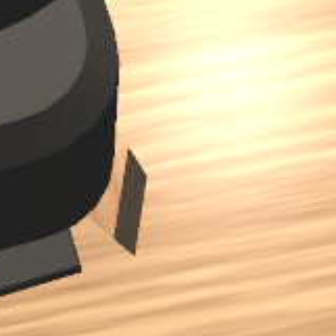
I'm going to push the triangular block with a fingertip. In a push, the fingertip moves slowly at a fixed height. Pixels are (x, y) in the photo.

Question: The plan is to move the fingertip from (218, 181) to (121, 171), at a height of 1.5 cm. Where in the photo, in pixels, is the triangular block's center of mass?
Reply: (107, 200)

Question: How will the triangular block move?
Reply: It slides, and turns counterclockwise by about 35° (seen from above).
